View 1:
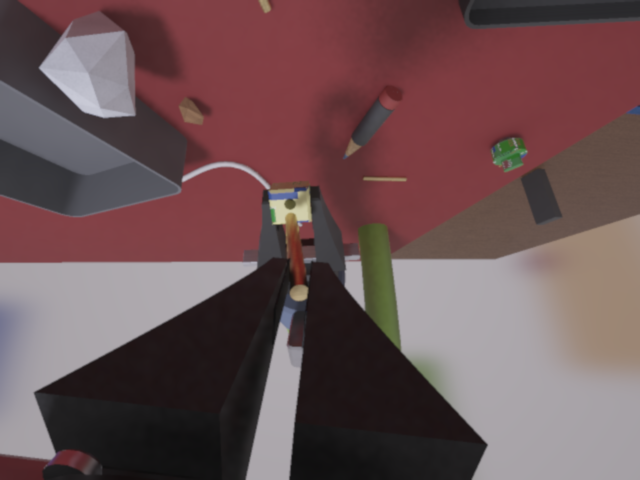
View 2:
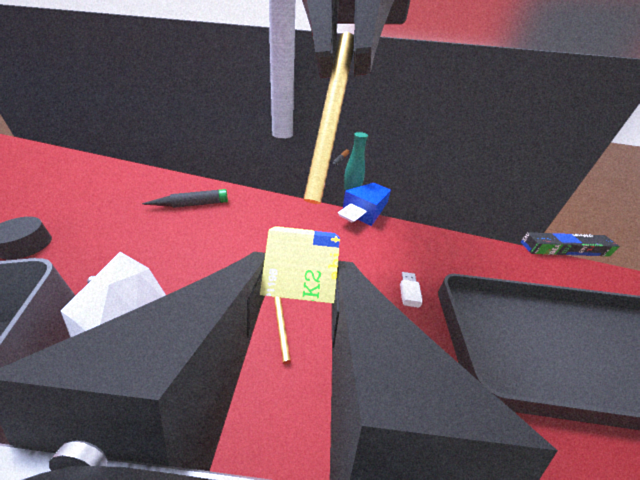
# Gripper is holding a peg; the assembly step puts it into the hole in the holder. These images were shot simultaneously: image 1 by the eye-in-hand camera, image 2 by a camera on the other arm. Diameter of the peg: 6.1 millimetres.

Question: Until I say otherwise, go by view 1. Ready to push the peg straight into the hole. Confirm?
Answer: Not yet. Tilt the peg's back end 7.0° left and 2.2° toward the camera, pivoting on its leading end. Shift the peg 2.1 mm left and 3.8 mm toward the camera. Then slide it straight in.
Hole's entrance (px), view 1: (290, 204)
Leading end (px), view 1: (291, 218)
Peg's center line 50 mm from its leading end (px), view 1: (297, 271)
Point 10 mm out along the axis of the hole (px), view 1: (288, 209)
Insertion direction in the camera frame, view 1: [0.00, -0.36, 0.93]
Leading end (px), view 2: (312, 201)
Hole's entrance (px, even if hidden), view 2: (306, 235)
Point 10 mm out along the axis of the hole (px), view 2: (309, 207)
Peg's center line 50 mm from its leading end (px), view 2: (341, 68)
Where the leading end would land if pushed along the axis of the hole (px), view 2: (308, 233)
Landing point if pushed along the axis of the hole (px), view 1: (292, 211)
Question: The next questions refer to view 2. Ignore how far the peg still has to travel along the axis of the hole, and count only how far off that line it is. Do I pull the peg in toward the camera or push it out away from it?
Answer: Push it out away from the camera, 4.3 mm.
